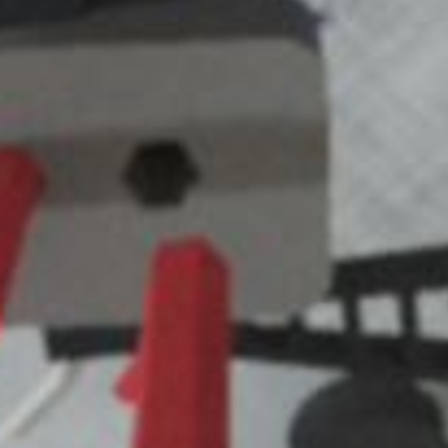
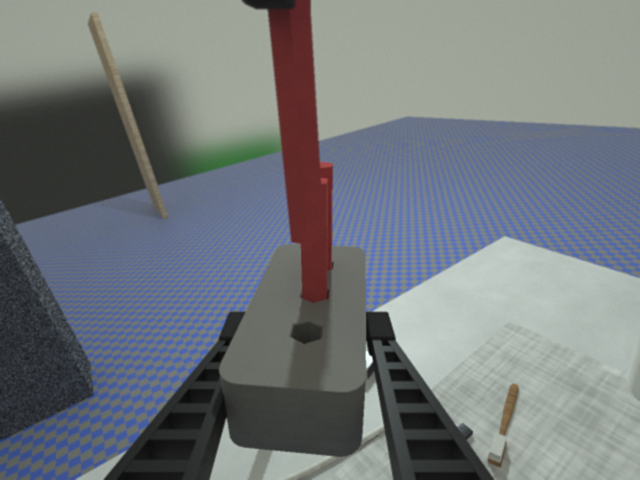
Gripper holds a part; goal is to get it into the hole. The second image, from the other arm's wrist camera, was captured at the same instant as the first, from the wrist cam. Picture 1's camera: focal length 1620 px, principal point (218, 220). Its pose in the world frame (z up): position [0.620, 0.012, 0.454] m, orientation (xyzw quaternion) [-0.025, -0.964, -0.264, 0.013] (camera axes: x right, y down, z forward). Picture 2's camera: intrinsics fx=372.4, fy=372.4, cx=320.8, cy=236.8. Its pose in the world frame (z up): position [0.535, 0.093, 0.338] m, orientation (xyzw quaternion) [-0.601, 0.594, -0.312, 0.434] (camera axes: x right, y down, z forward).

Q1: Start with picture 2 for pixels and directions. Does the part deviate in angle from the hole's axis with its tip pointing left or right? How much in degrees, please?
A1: Right, 3 degrees

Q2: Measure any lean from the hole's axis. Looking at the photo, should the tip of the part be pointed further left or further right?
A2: It should be pointed further left.

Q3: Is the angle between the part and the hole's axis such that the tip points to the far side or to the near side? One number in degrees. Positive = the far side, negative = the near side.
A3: -1

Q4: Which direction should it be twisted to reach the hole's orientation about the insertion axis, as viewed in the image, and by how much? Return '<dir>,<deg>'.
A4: clockwise,11

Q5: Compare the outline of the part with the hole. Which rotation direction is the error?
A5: Counterclockwise

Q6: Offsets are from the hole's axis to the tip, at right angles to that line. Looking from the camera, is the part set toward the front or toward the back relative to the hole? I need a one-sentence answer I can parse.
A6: It is set toward the front.

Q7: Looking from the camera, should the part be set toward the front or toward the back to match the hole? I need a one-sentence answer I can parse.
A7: It should be set toward the back.
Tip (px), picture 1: (187, 272)
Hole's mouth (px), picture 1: (160, 176)
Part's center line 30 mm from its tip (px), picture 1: (181, 416)
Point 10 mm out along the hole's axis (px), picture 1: (158, 204)
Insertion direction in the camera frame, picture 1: [0.00, -0.39, 0.92]
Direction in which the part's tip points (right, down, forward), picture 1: [0.00, -0.44, 0.90]
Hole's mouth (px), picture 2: (306, 331)
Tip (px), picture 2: (307, 237)
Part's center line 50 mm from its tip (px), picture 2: (289, 16)
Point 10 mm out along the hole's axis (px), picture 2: (306, 304)
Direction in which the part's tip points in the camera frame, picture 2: [0.06, 0.91, 0.41]
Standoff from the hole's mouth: 34 mm
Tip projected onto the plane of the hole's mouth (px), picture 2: (309, 340)
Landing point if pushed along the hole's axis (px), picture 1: (192, 164)
